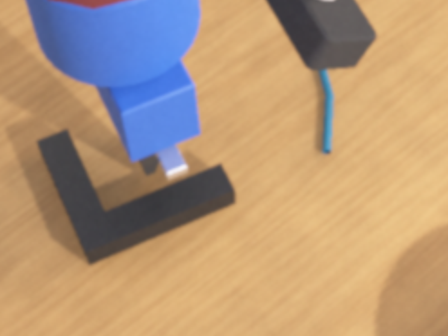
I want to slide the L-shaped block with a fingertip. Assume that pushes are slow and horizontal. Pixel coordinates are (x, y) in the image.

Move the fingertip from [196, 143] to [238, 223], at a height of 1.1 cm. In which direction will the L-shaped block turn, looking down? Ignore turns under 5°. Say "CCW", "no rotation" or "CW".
CW
